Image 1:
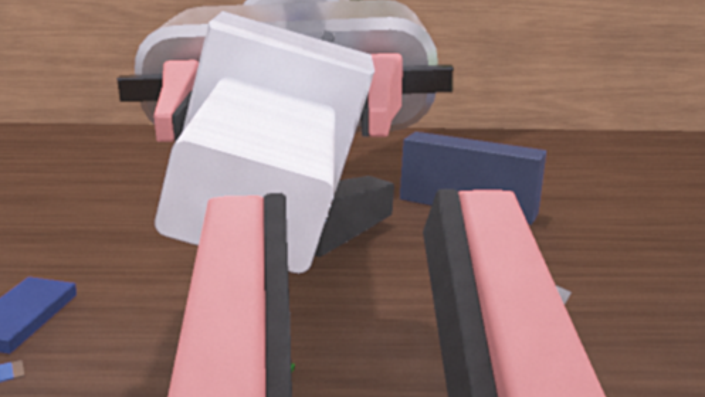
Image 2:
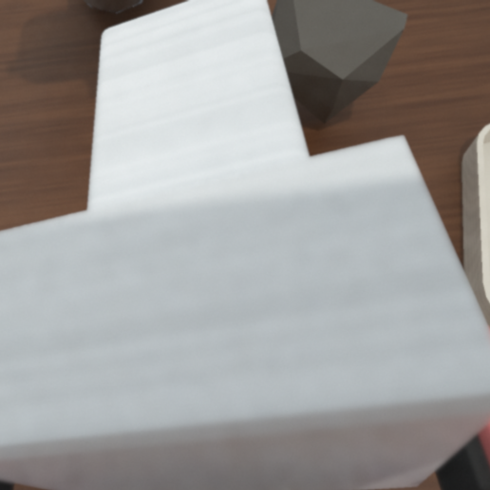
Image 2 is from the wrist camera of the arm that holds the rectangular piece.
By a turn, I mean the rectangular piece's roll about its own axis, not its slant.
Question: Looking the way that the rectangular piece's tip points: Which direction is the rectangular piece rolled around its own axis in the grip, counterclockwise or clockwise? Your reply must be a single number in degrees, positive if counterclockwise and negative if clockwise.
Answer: 18
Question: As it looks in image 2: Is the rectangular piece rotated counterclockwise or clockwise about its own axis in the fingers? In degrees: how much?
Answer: 18 degrees counterclockwise
